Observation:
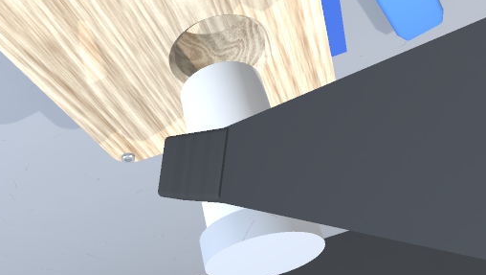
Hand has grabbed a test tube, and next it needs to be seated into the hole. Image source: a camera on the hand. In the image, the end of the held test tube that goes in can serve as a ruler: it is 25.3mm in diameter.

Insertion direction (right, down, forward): [-0.13, -0.86, 0.49]
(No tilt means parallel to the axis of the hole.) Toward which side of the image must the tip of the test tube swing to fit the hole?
Right
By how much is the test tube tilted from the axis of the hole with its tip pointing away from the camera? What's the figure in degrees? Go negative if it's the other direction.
1
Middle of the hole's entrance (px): (220, 55)
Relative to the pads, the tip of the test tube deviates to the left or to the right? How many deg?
Left, 1 deg
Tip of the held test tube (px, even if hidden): (220, 88)
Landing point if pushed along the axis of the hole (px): (214, 58)
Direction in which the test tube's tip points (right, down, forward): [-0.16, -0.85, 0.51]
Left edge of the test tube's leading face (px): (184, 98)
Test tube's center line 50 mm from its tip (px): (259, 236)
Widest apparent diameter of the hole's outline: 93 px
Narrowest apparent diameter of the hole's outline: 64 px
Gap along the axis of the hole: 12 mm
